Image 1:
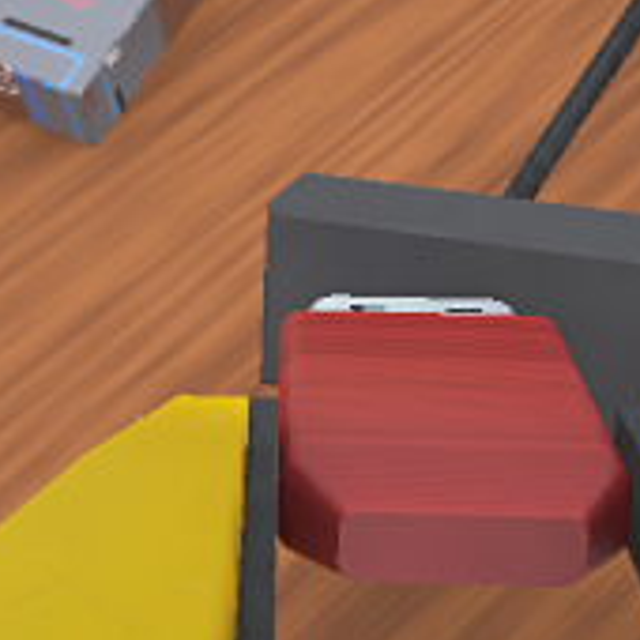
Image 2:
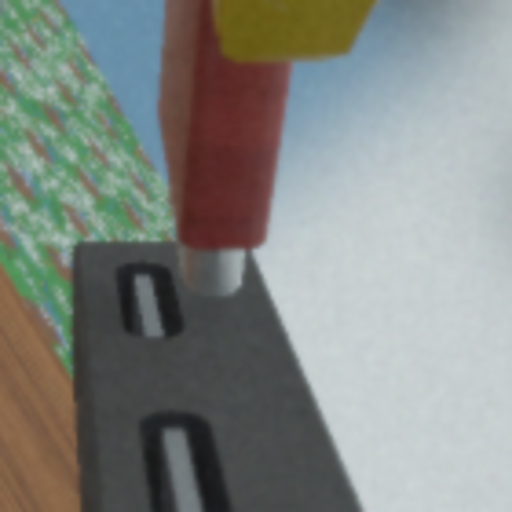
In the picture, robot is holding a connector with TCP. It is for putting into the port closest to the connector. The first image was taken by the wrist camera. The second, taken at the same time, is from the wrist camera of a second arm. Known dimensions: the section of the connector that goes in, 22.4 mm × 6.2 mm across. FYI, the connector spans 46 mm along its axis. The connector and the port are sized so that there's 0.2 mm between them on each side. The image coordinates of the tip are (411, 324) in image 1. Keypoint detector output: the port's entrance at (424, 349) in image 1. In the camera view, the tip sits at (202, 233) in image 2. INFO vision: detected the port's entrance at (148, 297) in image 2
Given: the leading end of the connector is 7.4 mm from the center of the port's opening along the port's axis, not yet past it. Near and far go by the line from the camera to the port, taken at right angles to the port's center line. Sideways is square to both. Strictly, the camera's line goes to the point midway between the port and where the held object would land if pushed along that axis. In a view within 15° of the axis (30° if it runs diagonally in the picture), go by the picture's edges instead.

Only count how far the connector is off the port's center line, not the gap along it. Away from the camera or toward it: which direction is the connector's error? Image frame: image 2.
Away from the camera.
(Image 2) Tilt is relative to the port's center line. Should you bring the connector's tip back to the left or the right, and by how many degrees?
The right, 2.1°
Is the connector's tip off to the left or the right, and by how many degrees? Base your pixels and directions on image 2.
The left, 2.1°
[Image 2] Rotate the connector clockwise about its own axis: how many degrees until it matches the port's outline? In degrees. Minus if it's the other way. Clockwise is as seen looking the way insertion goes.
1.2
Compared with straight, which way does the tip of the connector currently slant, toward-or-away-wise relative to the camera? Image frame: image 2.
Away from the camera
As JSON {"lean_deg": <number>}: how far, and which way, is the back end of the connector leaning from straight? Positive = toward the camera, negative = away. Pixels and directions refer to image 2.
{"lean_deg": 17.1}
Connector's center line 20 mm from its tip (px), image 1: (429, 403)
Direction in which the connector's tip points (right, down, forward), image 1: [0.03, -0.32, 0.95]
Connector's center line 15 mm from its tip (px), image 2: (214, 113)
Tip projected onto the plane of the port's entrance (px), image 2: (199, 296)
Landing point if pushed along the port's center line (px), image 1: (425, 301)
